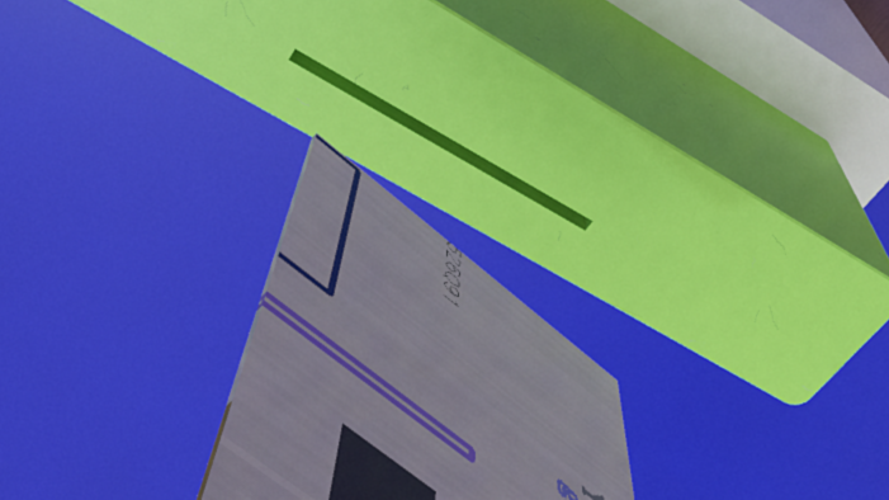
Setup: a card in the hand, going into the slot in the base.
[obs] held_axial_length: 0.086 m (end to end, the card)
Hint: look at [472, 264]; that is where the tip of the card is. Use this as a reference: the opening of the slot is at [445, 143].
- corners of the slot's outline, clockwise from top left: [296, 48], [592, 220], [584, 230], [288, 60]
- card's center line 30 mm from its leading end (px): [467, 415]
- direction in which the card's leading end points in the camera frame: [0.00, -0.44, 0.90]
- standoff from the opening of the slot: 36.2 mm
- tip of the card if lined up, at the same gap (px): [432, 270]
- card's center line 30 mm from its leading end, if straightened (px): [464, 418]
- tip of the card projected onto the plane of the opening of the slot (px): [479, 137]
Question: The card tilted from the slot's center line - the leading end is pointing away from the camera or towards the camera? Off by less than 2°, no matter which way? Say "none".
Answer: none
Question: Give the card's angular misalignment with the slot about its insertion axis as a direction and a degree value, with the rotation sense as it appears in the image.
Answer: clockwise 11 deg
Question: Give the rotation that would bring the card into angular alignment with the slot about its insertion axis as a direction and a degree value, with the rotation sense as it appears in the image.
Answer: anticlockwise 11 deg
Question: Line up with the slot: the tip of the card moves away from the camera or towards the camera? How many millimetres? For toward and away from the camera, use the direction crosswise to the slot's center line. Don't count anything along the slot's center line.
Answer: away, 1.4 mm
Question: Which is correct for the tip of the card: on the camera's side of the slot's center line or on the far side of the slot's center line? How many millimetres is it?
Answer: camera's side, 1.4 mm
